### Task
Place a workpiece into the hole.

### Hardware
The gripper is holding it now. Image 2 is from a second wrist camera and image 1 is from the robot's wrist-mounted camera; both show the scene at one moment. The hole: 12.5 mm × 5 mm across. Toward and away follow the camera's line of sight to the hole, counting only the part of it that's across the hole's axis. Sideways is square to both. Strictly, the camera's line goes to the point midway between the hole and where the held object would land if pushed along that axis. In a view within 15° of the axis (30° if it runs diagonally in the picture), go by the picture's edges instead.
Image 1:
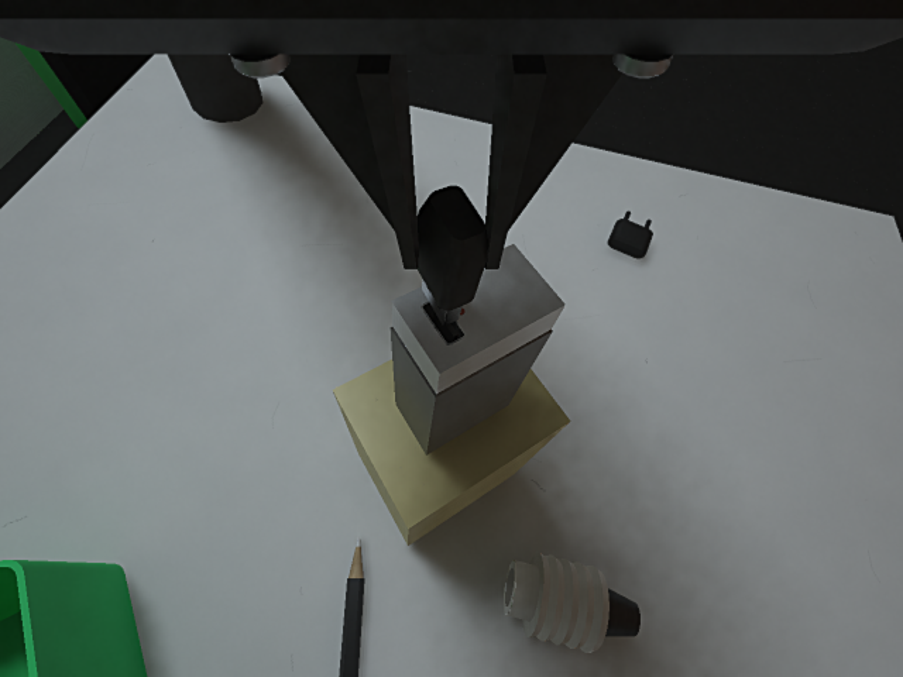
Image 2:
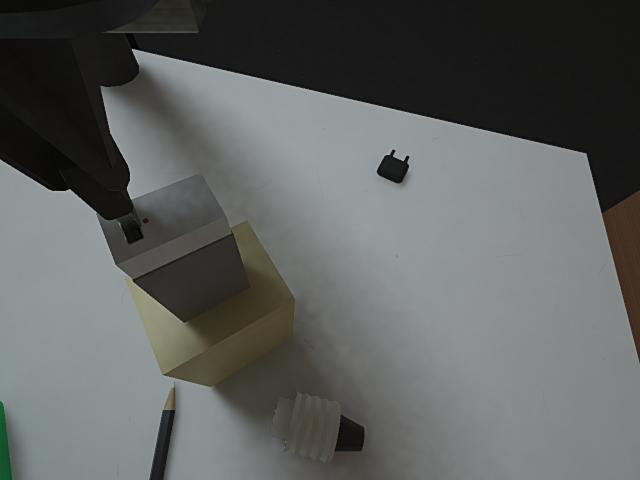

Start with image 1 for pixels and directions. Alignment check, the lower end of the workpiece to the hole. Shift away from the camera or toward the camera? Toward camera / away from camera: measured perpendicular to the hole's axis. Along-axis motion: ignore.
toward
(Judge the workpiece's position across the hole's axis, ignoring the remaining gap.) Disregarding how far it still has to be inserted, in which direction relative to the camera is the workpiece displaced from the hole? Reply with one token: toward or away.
away
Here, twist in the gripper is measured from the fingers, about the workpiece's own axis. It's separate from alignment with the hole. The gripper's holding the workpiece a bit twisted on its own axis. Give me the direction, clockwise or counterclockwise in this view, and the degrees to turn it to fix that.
Clockwise, 29°
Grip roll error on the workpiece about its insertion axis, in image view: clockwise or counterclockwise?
counterclockwise
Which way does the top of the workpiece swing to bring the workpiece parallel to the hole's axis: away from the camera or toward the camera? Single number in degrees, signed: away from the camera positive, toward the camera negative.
5
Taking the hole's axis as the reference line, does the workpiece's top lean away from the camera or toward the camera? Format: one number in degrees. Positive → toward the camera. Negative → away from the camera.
5
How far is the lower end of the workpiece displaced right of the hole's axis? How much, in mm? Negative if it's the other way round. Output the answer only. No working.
-1.4
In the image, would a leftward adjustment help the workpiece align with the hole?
No
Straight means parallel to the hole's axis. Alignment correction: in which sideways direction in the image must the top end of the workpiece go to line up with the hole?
Left
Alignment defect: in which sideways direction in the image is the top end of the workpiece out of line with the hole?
Right
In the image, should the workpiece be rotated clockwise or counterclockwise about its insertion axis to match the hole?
counterclockwise
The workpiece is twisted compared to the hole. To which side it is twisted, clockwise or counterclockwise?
Clockwise
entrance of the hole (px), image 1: [443, 320]
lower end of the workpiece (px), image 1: [439, 303]
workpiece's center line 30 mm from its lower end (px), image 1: [453, 231]
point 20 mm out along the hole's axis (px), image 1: [449, 272]
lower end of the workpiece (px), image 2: [130, 215]
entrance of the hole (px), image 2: [130, 227]
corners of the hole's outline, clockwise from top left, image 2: [117, 217], [132, 211], [143, 237], [128, 244]
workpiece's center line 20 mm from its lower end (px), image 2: [100, 184]
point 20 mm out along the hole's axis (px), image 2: [100, 193]
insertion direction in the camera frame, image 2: [-0.09, 0.47, 0.88]
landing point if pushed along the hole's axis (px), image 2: [131, 216]
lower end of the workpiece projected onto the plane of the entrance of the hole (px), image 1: [439, 305]
